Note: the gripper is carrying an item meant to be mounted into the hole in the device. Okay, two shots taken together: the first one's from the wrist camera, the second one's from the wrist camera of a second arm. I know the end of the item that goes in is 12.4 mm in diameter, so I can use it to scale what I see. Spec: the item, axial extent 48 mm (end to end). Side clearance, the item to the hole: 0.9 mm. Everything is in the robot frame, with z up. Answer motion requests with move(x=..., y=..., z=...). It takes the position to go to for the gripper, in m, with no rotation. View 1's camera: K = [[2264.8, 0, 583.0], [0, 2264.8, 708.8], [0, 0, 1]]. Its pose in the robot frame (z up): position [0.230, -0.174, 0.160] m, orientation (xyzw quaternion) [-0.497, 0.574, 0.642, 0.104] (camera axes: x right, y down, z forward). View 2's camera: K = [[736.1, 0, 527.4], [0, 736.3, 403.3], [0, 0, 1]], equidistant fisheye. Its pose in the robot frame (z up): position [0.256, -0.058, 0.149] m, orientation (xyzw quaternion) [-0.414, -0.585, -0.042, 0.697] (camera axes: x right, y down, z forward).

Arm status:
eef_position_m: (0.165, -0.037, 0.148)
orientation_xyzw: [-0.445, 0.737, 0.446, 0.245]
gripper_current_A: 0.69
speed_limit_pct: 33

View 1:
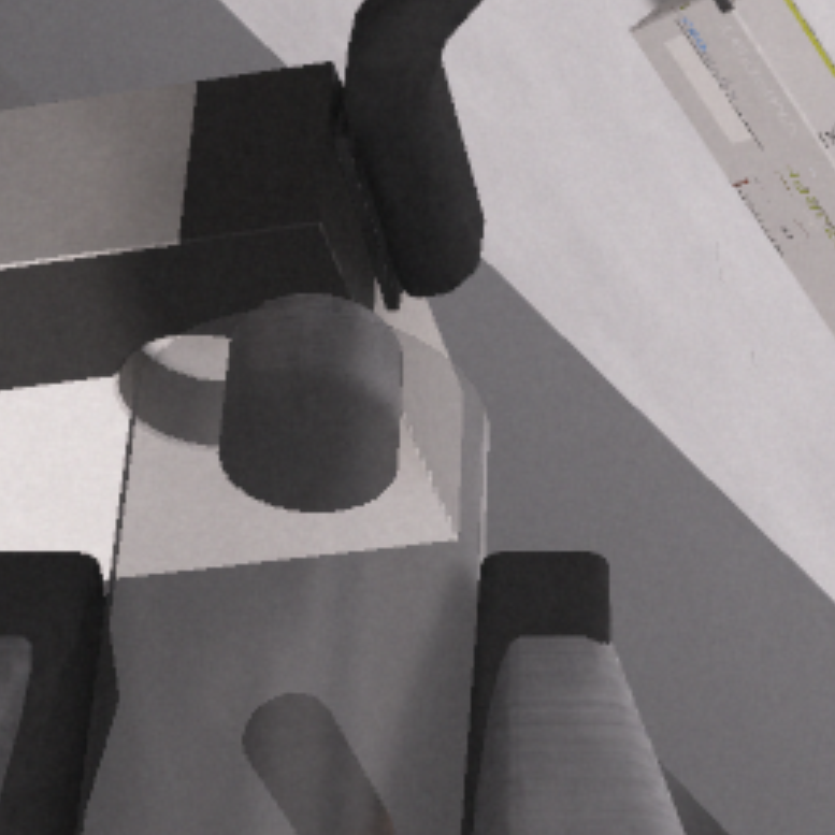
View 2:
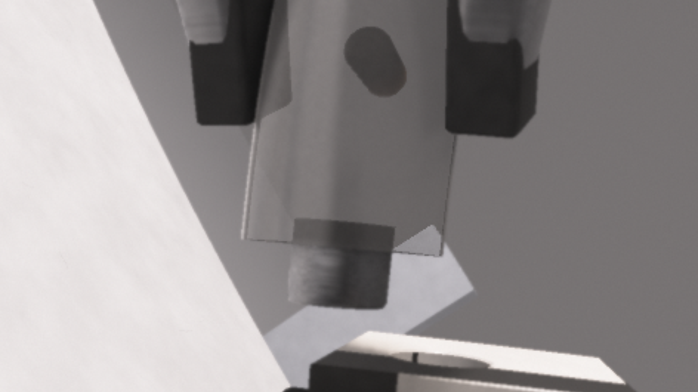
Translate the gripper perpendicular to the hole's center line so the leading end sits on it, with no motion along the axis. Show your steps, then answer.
Now at (0.165, -0.037, 0.148)
Move by (-0.006, 0.013, 0.010)
x: 0.165 - 0.006 = 0.159
y: -0.037 + 0.013 = -0.024
z: 0.148 + 0.010 = 0.158
Answer: move(x=0.159, y=-0.024, z=0.158)
